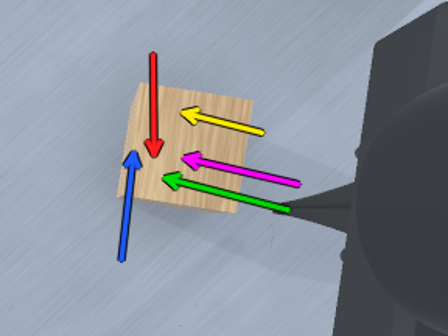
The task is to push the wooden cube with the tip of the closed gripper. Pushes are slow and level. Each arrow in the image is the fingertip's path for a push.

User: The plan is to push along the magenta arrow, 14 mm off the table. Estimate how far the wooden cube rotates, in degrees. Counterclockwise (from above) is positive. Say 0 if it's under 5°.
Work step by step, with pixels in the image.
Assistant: The push goes from [298, 184] to [185, 158].
In the image, it goes mostly left.
The center of mass is at [177, 154]. Projected to the push's height, it's at [173, 157].
The push's line passes through the center of mass.
Pushing left, through the center of mass, slides it with almost no turn.
Answer: 0
